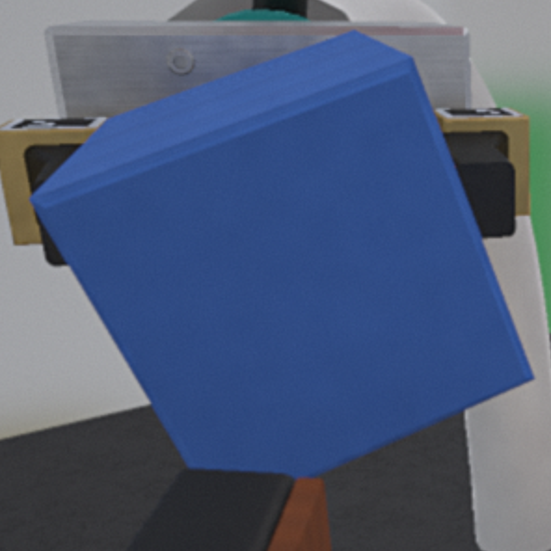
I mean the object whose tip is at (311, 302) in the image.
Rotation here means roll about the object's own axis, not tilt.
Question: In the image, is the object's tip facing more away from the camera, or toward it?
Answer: toward
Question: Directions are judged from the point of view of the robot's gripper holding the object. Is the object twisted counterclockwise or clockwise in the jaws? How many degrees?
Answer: clockwise, 18.9 degrees
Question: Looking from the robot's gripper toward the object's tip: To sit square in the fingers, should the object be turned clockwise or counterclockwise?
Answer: counterclockwise
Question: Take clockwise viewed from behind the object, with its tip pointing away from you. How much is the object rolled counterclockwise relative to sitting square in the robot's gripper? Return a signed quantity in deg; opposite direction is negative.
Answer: -18.9
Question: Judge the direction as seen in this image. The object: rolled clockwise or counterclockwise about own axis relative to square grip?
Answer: counterclockwise
